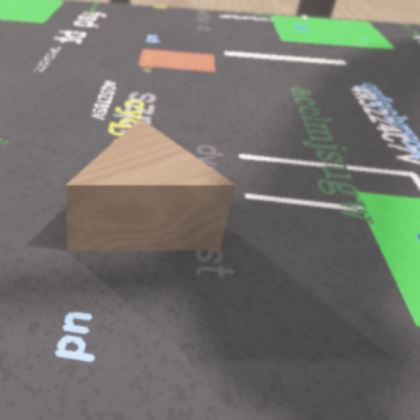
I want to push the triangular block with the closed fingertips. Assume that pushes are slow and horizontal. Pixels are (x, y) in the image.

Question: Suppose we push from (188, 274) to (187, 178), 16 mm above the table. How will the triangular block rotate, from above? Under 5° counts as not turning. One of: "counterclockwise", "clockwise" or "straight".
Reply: counterclockwise
